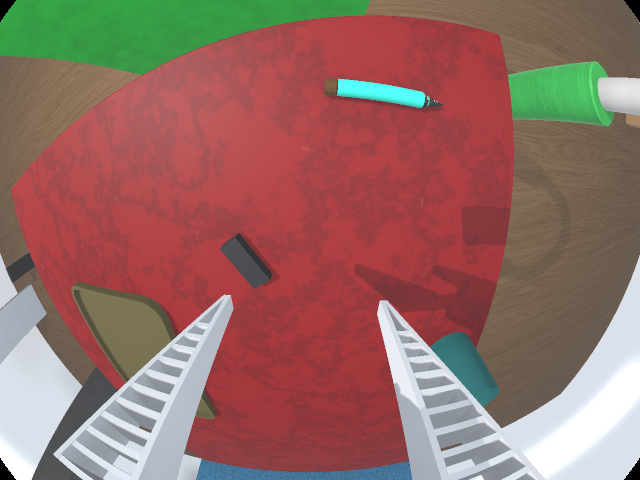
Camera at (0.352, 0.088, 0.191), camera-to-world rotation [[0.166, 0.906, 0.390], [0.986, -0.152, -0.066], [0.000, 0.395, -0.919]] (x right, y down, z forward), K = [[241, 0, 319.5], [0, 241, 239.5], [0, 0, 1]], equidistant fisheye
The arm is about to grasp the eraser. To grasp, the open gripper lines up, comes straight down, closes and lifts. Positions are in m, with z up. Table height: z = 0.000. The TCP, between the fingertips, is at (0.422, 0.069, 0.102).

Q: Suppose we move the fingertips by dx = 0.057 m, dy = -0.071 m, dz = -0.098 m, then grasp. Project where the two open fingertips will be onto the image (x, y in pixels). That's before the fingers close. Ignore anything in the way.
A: (218, 292) and (286, 297)

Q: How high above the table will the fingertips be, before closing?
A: 0.004 m

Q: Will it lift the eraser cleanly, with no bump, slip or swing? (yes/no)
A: no
